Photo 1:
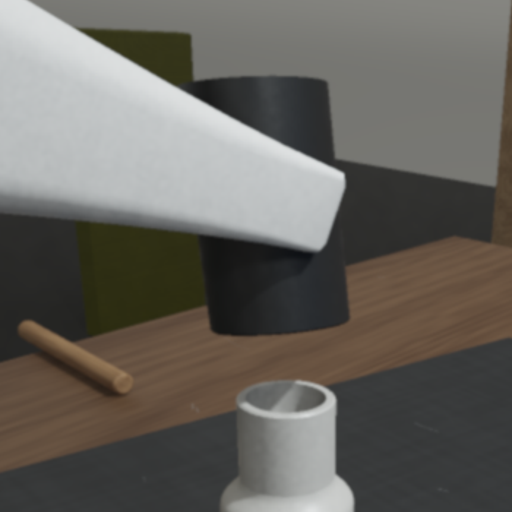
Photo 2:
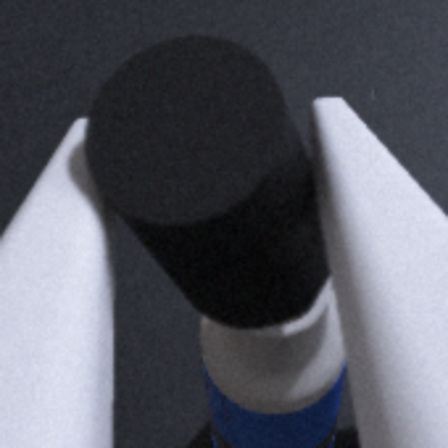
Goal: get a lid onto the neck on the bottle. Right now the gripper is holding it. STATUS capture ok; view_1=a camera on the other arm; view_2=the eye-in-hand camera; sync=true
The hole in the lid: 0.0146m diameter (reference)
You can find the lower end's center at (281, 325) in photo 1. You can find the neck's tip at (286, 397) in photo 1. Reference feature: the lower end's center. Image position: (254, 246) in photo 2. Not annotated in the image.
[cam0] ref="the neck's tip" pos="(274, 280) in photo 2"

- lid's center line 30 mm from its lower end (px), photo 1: (255, 99)
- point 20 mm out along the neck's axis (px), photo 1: (284, 259)
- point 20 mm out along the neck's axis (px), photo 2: (274, 206)
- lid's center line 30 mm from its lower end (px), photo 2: (187, 133)
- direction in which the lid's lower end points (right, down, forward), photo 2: [0.22, 0.54, 0.81]
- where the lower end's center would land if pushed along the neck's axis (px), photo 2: (255, 280)
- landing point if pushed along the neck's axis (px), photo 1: (282, 391)
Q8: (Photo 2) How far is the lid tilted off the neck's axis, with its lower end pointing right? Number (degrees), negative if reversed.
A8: +12
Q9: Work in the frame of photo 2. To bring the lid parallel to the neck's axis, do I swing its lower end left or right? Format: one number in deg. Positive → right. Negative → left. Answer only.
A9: -12
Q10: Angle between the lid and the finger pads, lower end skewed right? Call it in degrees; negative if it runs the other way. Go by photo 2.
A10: +12
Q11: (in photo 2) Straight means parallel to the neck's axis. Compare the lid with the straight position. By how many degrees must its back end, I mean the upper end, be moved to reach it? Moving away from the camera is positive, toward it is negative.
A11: +3°
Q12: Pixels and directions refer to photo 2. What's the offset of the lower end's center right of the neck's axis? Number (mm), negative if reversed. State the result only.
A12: -2.3
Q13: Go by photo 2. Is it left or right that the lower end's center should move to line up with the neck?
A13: right
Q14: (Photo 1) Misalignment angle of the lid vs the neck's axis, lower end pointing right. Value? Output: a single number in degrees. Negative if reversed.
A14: +6
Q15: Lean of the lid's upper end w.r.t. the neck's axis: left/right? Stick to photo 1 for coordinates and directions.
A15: left
